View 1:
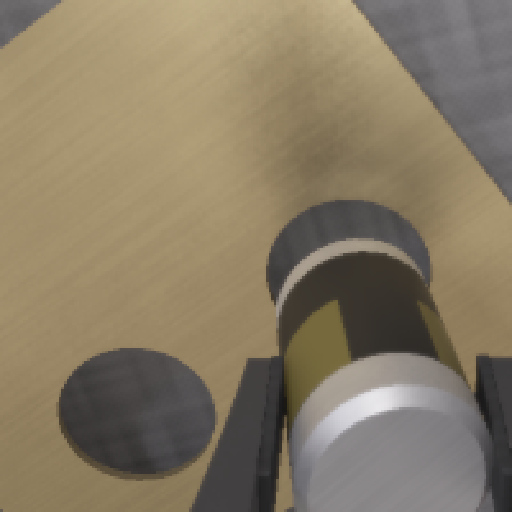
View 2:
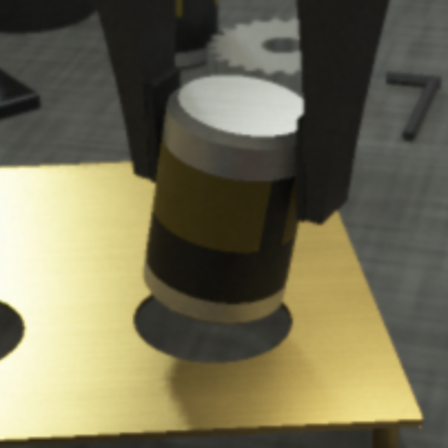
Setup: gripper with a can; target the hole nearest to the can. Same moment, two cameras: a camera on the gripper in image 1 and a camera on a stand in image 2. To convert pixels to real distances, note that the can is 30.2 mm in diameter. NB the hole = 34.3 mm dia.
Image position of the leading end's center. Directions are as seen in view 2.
[212, 289]
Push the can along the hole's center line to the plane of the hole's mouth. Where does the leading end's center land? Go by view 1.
[351, 278]
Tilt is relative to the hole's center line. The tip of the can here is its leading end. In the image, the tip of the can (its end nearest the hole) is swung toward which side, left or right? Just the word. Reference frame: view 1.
left
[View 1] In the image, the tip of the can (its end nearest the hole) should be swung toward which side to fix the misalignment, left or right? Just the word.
right
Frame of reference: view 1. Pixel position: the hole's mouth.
[348, 273]
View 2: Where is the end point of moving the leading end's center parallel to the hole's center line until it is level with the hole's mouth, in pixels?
[212, 321]
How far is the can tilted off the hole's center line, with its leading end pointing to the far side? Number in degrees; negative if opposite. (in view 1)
+2
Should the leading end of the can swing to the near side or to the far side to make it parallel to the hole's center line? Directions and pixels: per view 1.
near side
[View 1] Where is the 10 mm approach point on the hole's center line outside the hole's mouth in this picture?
[348, 304]
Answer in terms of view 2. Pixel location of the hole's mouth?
[212, 318]
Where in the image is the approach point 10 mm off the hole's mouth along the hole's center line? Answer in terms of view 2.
[212, 279]
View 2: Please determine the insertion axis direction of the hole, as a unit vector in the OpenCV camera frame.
[0.07, 0.90, 0.43]
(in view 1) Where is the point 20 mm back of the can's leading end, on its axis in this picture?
[369, 371]
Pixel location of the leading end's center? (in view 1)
[351, 303]
